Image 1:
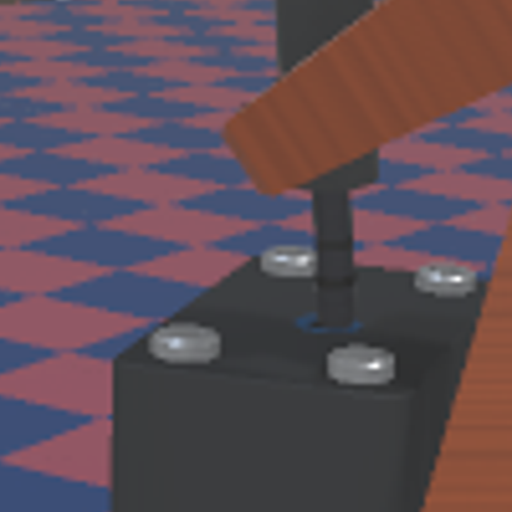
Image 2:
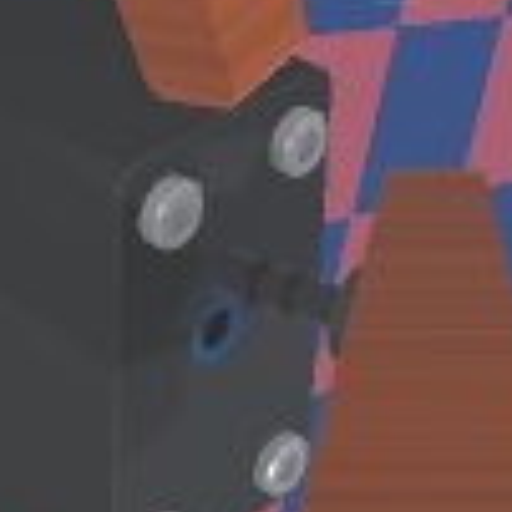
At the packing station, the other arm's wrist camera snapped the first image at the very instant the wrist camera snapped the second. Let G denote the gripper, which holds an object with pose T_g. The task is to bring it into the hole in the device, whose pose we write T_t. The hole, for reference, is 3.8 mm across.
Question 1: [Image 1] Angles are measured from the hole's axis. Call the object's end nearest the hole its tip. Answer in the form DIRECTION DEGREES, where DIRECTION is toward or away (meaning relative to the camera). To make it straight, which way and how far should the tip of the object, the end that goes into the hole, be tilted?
toward 4.7

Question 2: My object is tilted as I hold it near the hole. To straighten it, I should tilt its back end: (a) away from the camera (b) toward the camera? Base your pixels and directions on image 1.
a

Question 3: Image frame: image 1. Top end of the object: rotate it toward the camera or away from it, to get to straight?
Away

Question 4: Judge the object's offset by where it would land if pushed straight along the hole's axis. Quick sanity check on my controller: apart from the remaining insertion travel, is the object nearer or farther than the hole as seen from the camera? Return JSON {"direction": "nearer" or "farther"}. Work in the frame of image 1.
{"direction": "nearer"}

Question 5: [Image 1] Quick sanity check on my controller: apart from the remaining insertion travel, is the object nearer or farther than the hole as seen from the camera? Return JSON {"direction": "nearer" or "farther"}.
{"direction": "nearer"}

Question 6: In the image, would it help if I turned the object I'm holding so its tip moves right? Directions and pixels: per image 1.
No

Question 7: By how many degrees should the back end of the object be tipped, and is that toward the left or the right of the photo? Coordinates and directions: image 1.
4.9°, toward the right.

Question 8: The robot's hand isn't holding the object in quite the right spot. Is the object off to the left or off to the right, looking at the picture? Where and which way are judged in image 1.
It's off to the right.

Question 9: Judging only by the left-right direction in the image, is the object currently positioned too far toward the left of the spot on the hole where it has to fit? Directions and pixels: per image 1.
No

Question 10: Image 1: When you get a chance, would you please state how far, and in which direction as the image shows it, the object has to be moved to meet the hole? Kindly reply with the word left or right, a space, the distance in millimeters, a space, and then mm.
left 0.9 mm
